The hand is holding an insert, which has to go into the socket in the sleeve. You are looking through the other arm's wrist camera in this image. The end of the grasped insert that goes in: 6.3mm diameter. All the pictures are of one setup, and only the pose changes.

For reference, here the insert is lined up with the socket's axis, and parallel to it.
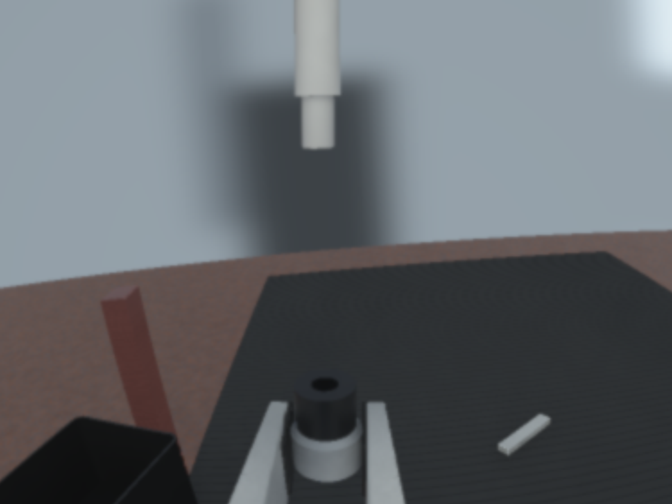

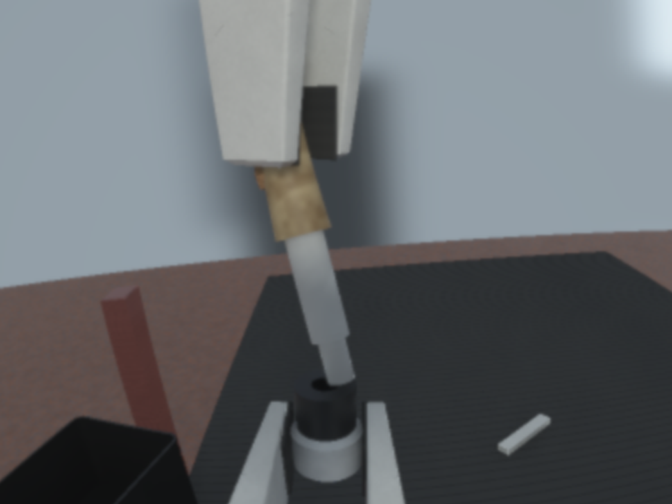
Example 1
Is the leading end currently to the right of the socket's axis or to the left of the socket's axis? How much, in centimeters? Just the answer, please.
0.4 cm right
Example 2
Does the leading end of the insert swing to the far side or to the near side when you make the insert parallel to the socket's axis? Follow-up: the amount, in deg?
13° to the far side
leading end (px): (341, 380)

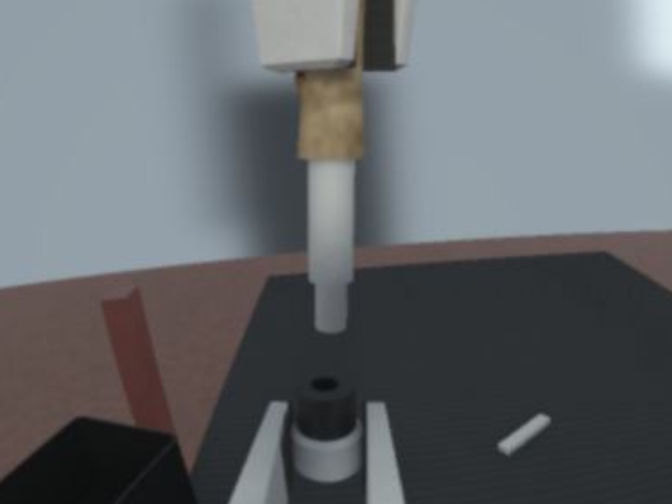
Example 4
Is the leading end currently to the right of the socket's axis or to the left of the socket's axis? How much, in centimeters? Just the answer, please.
0.2 cm right
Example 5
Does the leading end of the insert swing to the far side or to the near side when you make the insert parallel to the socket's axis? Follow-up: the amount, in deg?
3° to the far side
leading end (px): (331, 327)

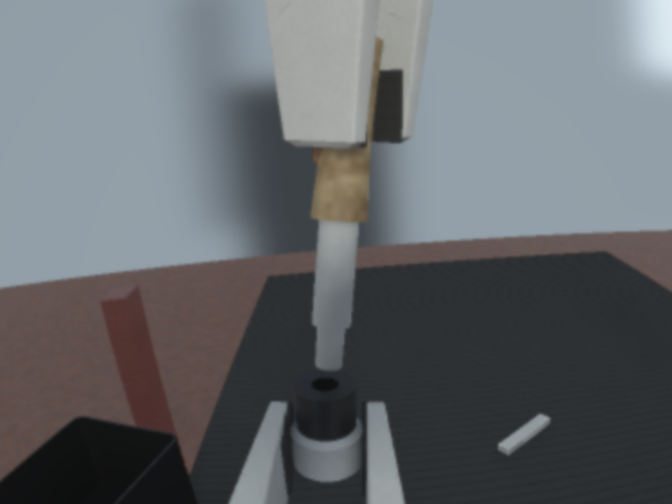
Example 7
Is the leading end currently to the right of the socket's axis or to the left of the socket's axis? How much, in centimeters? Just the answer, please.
0.1 cm right
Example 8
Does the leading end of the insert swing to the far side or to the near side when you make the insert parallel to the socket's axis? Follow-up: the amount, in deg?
7° to the far side
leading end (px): (328, 365)

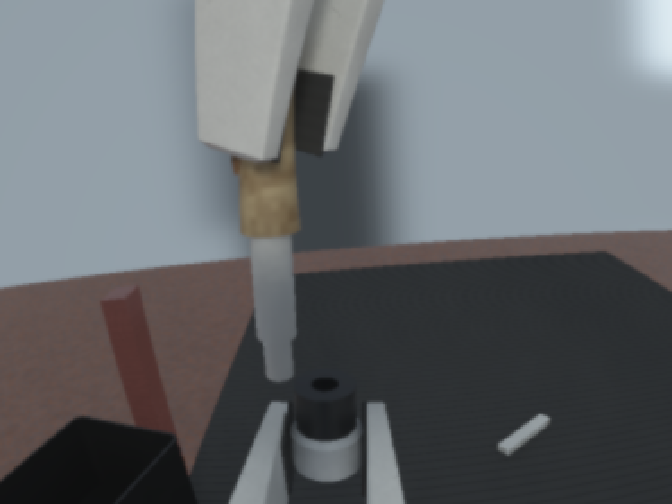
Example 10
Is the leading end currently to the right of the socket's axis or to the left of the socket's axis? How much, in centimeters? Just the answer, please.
1.0 cm left
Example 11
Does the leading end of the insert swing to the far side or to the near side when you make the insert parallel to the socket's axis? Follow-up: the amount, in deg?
0°
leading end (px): (280, 375)

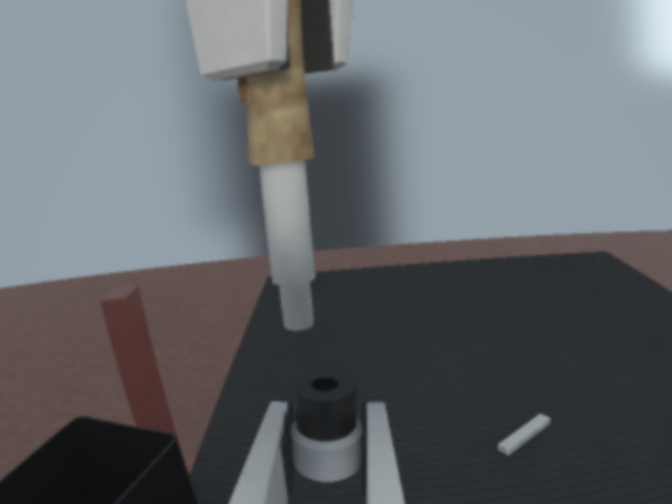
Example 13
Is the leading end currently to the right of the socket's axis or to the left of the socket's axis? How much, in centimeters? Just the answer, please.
0.5 cm left
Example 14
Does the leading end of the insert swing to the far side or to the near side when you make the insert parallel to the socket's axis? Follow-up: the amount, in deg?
1° to the far side
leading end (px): (299, 324)

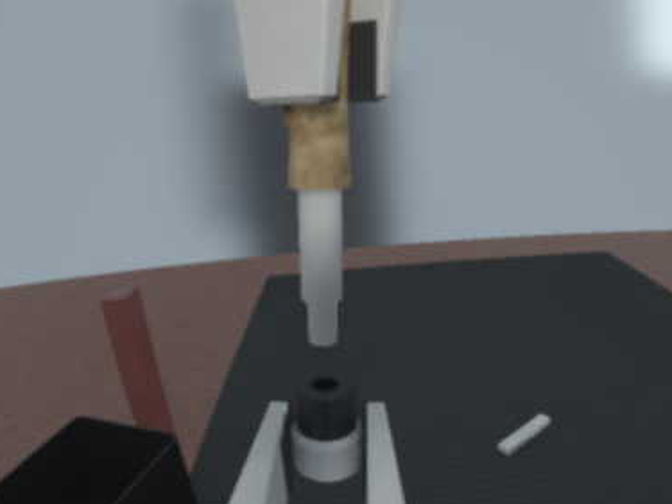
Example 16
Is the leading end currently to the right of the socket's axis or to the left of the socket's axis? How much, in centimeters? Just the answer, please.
0.0 cm
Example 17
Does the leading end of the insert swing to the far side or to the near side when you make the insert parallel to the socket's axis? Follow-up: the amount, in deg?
0°
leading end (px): (323, 340)

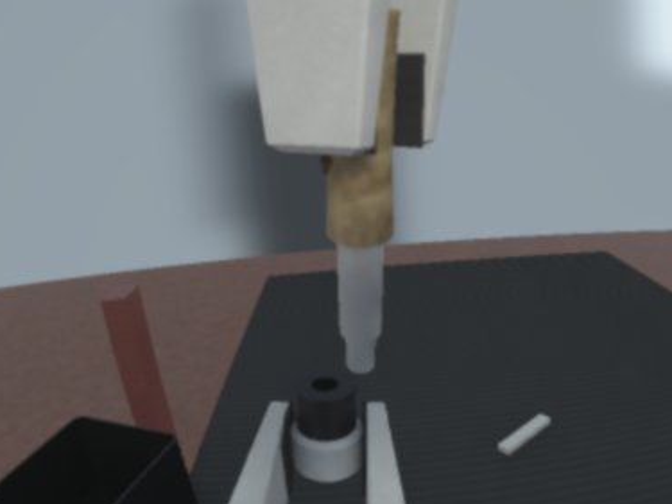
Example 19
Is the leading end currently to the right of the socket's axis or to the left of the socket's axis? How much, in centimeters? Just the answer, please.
0.8 cm right
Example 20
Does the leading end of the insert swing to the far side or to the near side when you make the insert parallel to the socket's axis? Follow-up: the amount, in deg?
15° to the near side
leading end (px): (360, 364)
